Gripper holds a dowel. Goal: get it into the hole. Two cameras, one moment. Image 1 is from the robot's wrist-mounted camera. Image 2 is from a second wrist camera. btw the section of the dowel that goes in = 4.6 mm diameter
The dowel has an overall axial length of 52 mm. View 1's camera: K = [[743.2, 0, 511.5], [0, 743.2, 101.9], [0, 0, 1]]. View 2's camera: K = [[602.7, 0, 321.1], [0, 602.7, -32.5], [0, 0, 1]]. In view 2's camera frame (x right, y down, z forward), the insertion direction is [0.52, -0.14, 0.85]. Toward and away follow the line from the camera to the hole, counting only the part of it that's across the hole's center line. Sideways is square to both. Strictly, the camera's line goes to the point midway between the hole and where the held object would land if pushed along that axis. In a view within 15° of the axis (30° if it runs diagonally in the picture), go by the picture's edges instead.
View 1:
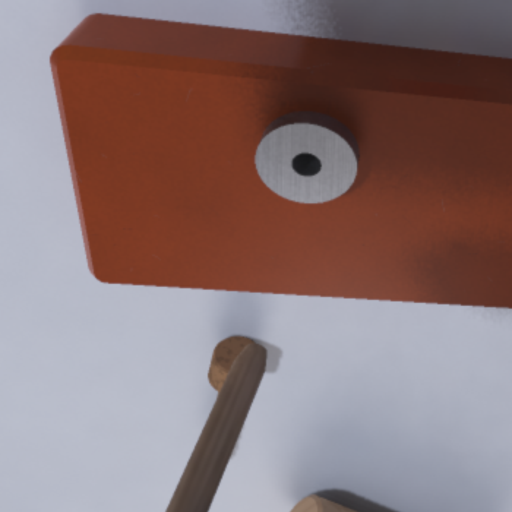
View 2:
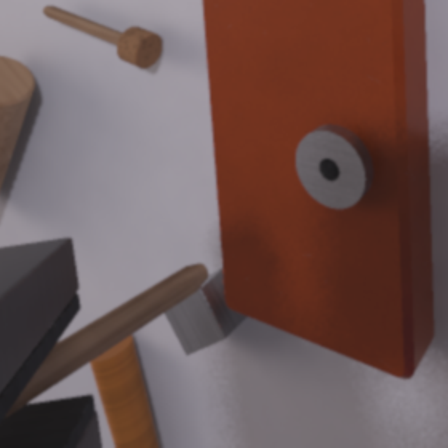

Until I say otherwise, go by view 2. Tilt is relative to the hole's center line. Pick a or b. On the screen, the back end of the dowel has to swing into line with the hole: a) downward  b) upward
a
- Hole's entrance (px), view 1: [306, 164]
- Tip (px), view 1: [256, 350]
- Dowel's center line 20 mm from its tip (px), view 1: [198, 484]
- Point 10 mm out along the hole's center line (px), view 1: [297, 197]
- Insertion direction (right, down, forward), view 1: [-0.07, -0.53, 0.85]
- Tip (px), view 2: [201, 272]
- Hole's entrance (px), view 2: [329, 169]
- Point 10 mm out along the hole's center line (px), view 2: [306, 188]
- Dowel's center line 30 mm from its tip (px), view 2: [46, 369]
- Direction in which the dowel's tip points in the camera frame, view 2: [0.53, -0.01, 0.85]
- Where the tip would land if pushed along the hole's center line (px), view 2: [326, 169]
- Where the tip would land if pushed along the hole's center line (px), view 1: [306, 167]
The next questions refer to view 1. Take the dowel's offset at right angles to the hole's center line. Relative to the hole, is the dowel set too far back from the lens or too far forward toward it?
Too far back from the lens, 1 mm.
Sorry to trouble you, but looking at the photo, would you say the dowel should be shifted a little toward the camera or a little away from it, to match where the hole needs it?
toward
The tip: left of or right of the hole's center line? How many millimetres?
0 mm
